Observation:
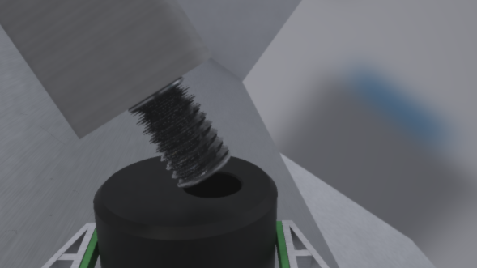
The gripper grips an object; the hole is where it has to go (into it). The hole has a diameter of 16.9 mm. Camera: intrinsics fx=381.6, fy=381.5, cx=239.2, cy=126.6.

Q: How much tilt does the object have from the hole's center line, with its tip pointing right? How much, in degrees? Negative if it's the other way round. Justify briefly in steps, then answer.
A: Tip at [206, 170]
30 mm back along its center line: [137, 66]
If it were straight, that would be at [203, 48]
The difference has a component of 67.5 px left
At about 4.37 px/mm, that's 67.5 / 4.37 = 15.4 mm
Its rear end leans asin(15.4 / 30) = 31° that way, so its tip points right
=> 31
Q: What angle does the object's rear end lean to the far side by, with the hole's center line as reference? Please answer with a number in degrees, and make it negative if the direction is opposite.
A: 7
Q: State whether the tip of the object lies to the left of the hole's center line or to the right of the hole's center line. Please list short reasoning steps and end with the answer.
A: Tip at [206, 170], hole at [212, 183]
Gap along the axis ≈ 9.5 mm
Pushed straight in, it lands at [207, 204]
Its miss has a component of 6.0 px left
Scale that way ≈ 3.67 px/mm
Offset = 6.0 / 3.67 = 1.6 mm
=> left
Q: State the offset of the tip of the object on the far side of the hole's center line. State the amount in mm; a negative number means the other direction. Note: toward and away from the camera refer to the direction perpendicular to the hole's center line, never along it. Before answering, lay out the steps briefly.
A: Tip at [206, 170], hole at [212, 183]
Gap along the axis ≈ 9.5 mm
Pushed straight in, it lands at [207, 204]
Its miss has a component of 20.5 px to the near side
Scale that way ≈ 1.68 px/mm
Offset = 20.5 / 1.68 = 12.2 mm
=> -12.2
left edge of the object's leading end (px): [181, 185]
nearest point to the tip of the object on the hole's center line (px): [212, 152]
